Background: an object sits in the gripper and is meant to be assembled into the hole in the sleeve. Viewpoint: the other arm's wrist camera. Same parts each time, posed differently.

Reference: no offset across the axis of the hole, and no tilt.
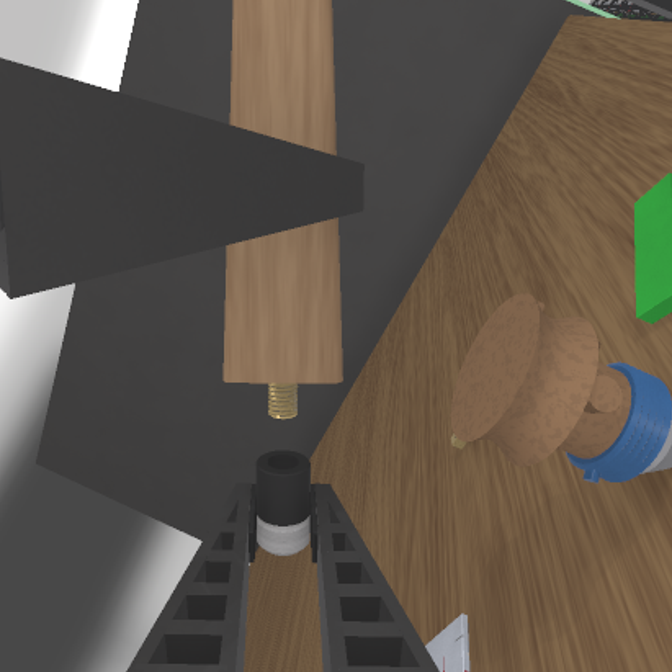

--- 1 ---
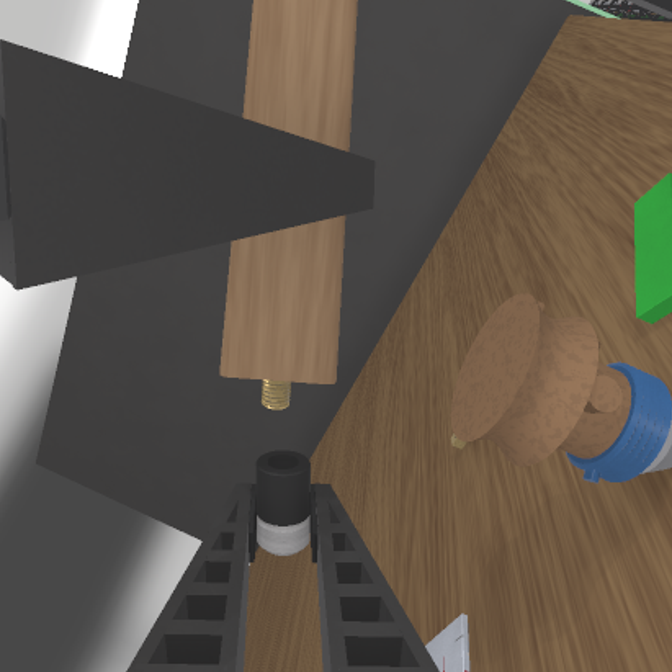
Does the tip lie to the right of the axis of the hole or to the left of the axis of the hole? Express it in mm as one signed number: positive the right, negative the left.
-2
